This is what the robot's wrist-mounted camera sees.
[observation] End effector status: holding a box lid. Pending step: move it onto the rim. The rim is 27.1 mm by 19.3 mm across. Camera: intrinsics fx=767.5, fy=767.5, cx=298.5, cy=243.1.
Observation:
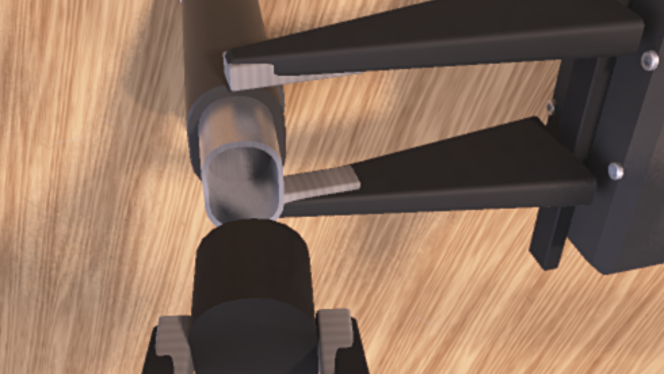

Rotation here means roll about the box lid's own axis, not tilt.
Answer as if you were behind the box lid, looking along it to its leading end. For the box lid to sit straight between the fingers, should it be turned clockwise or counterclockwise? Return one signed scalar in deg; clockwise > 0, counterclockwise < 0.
+2.3

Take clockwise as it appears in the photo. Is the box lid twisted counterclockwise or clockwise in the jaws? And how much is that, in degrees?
counterclockwise, 2.3 deg
